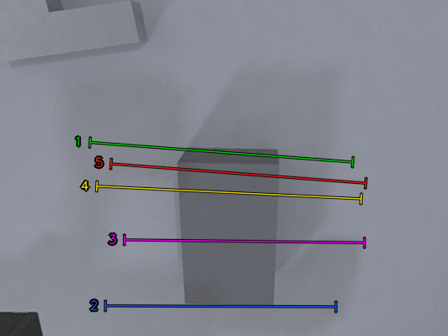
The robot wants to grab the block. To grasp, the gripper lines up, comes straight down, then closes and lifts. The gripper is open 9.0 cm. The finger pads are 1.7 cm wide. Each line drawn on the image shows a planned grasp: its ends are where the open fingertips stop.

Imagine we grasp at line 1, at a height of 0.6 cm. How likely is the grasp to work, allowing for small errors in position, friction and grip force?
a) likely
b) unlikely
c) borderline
a
